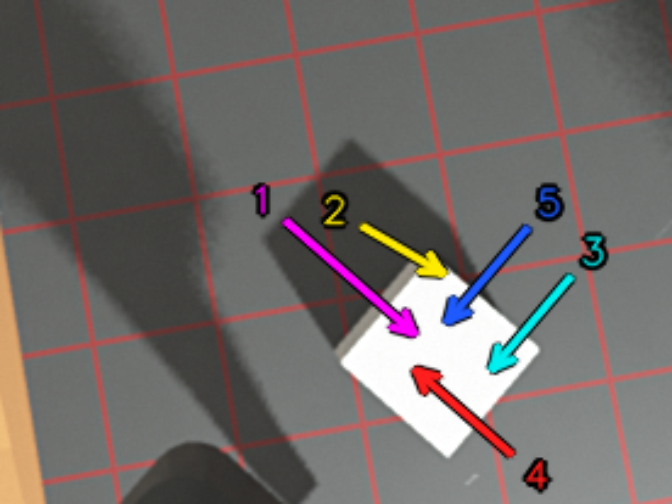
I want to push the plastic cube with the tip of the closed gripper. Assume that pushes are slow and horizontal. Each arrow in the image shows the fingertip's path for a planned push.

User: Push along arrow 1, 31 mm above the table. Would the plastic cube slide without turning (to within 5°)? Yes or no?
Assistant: Yes
